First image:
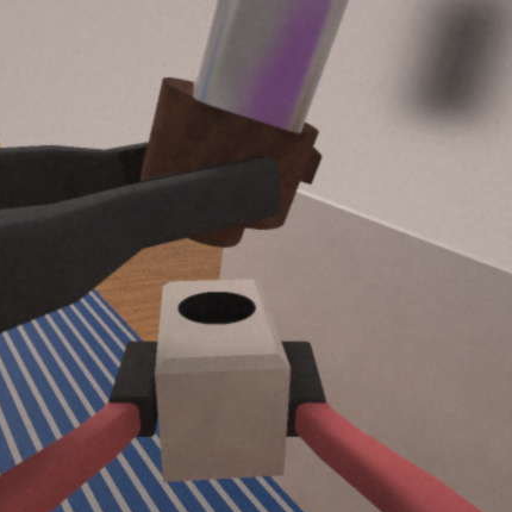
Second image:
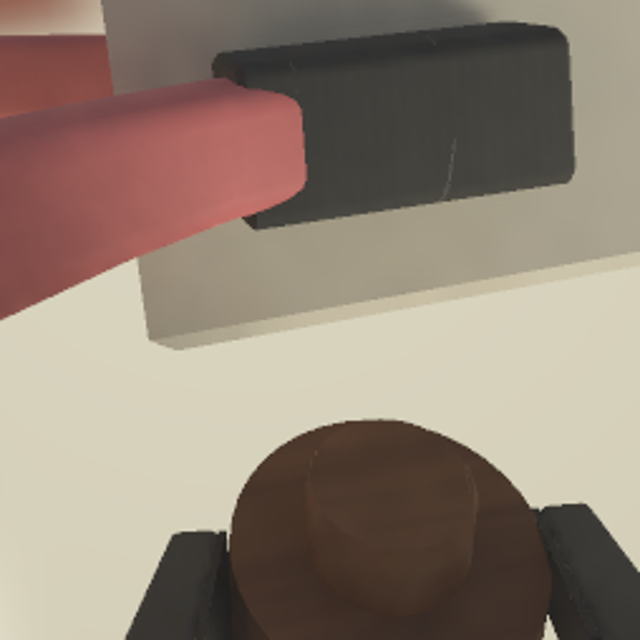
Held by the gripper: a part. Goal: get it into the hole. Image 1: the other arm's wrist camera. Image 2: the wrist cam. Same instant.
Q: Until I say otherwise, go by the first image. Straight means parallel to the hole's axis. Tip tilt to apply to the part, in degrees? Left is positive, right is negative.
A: -17.3°
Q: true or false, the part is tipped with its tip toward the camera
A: false
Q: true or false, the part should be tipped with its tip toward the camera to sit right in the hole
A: true
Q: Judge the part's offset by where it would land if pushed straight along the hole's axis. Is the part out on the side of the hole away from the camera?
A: No
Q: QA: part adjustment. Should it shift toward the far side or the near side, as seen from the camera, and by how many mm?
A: Far side, 4.7 mm
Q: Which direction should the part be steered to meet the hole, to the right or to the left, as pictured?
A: It should be steered to the right.
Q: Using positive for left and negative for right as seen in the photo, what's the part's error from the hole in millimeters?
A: +2.5 mm
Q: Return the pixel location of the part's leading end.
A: [204, 231]
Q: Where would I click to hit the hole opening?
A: [216, 306]
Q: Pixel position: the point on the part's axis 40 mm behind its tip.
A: [267, 21]
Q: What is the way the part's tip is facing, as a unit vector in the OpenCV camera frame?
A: [-0.30, 0.83, 0.47]
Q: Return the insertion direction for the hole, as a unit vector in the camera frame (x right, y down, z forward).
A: [0.00, 0.89, 0.45]
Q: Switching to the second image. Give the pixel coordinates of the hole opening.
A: [406, 257]
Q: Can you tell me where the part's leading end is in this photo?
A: [391, 479]
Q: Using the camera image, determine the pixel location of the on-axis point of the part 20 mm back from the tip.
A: [380, 626]
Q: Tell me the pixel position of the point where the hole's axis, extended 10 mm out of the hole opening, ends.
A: [417, 357]
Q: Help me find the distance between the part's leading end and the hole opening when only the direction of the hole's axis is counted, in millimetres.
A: 19.9 mm
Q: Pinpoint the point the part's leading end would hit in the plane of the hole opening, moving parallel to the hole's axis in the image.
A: [368, 275]
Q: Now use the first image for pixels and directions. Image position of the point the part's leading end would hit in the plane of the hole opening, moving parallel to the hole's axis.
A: [206, 315]
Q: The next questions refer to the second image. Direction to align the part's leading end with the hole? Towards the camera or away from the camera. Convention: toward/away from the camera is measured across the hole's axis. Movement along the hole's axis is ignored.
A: Away
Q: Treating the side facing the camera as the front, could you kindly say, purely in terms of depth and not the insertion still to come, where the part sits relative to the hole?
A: In front of it
